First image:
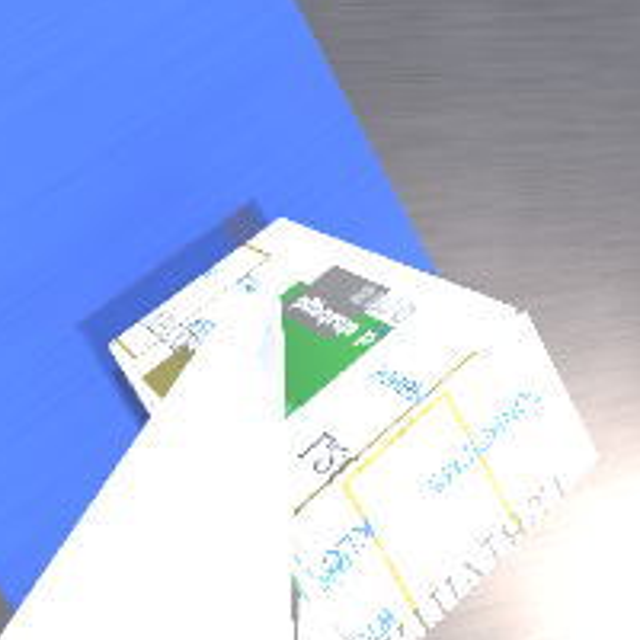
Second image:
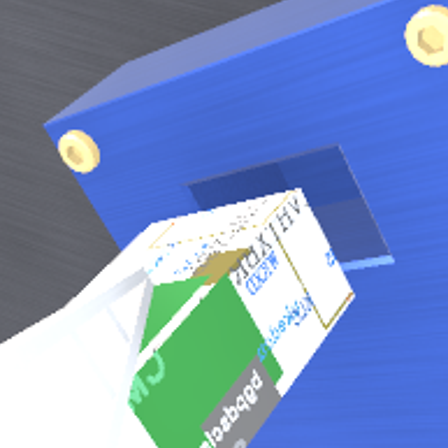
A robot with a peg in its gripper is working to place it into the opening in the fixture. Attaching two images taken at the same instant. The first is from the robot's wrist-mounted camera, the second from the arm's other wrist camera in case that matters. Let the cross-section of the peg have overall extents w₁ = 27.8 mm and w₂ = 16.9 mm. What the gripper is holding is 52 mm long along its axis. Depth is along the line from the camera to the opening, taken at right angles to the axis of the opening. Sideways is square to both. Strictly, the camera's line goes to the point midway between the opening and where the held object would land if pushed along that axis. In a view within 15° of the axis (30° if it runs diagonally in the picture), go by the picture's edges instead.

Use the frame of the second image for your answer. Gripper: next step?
It's lined up and straight, so push it straight in.
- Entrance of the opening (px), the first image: [200, 313]
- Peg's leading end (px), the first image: [227, 330]
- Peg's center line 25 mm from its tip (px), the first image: [313, 390]
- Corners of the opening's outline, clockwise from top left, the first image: [82, 325], [251, 203], [306, 302], [146, 429]
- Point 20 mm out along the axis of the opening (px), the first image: [258, 353]
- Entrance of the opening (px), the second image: [282, 222]
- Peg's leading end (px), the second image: [249, 258]
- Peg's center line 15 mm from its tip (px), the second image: [193, 322]
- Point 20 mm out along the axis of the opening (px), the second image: [212, 302]
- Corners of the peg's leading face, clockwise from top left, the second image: [151, 224], [300, 188], [354, 295], [206, 316]
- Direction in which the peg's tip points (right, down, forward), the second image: [0.46, -0.62, 0.64]
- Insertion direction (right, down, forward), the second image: [0.46, -0.62, 0.64]
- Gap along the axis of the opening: 10 mm
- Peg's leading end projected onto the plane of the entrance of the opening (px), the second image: [281, 222]
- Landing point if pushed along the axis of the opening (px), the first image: [201, 312]
